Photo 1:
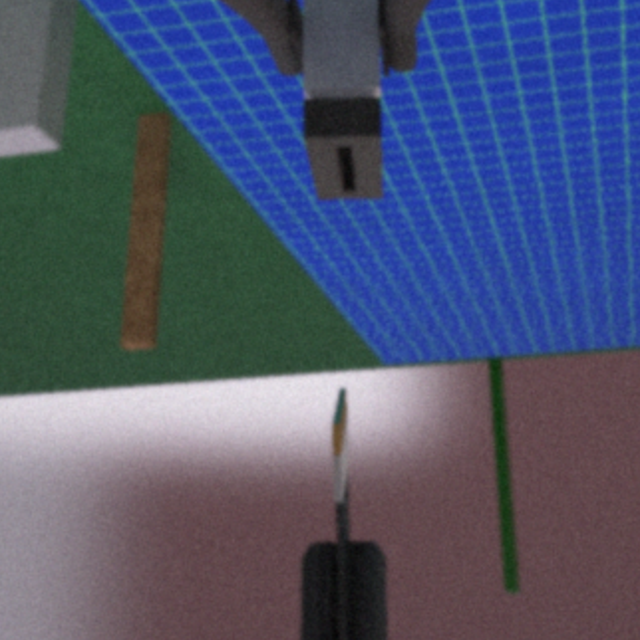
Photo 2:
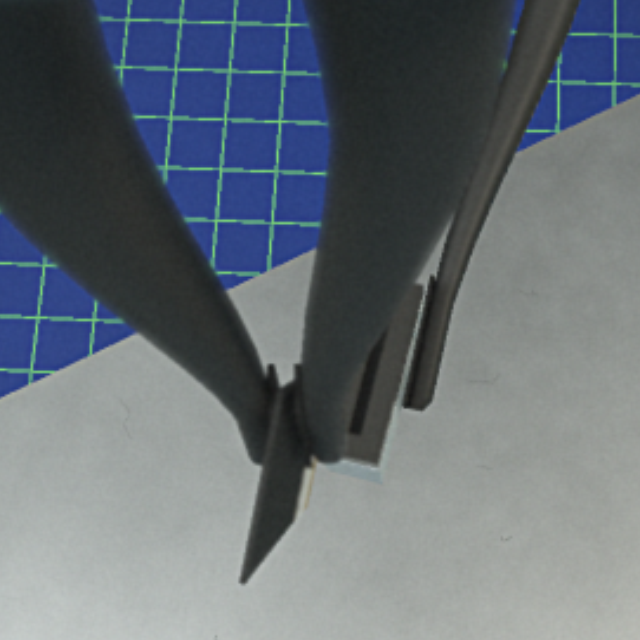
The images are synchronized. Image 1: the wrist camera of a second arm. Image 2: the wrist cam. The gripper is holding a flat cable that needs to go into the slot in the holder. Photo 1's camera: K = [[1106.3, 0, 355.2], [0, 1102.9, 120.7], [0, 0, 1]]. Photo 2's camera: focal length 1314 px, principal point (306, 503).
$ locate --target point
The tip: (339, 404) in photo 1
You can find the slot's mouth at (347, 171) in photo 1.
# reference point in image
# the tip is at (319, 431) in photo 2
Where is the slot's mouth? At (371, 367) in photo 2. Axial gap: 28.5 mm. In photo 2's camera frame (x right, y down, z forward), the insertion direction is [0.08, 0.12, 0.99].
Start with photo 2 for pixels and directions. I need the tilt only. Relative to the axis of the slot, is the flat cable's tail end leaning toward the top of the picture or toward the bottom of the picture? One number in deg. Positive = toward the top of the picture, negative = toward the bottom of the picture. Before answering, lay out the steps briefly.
Tip at (319, 431)
30 mm back along its center line: (279, 470)
If it were straight, that would be at (298, 383)
The difference has a component of 84.5 px toward the bottom of the picture
At about 9.19 px/mm, that's 84.5 / 9.19 = 9.2 mm
Its tail end leans asin(9.2 / 30) = 18° that way, so its tip points toward the top of the picture
Answer: -18
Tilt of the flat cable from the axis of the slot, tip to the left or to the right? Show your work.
Tip at (319, 431)
30 mm back along its center line: (279, 470)
If it were straight, that would be at (298, 383)
The difference has a component of 20.3 px to the left
At about 9.28 px/mm, that's 20.3 / 9.28 = 2.2 mm
Its tail end leans asin(2.2 / 30) = 4° that way, so its tip points to the right
Answer: right
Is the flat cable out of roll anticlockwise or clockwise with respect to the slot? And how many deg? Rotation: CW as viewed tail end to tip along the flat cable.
anticlockwise, 1 degree
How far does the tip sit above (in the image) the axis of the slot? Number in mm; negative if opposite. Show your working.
Tip at (319, 431), slot at (371, 367)
Gap along the axis ≈ 28.5 mm
Pushed straight in, it lands at (333, 463)
Its miss has a component of 95.8 px toward the bottom of the picture
Scale that way ≈ 6.5 px/mm
Offset = 95.8 / 6.5 = 14.7 mm
Answer: -14.7
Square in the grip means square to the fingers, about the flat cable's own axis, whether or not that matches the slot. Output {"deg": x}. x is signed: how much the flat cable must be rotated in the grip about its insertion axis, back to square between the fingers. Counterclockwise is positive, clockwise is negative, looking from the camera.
{"deg": 14}
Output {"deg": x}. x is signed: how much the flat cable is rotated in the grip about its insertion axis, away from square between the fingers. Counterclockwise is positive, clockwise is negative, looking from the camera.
{"deg": -14}
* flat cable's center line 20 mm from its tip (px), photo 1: (344, 551)
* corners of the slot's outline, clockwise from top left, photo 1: (336, 147), (350, 146), (355, 192), (343, 192)
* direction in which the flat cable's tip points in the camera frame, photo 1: [-0.03, -1.00, 0.01]
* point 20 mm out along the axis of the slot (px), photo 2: (366, 335)
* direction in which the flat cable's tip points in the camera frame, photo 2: [0.15, -0.19, 0.97]
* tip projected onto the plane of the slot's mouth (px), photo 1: (337, 202)
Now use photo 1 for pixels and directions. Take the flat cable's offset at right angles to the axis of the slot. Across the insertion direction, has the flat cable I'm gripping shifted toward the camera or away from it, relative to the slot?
It has shifted away from the camera.
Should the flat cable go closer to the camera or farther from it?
Closer
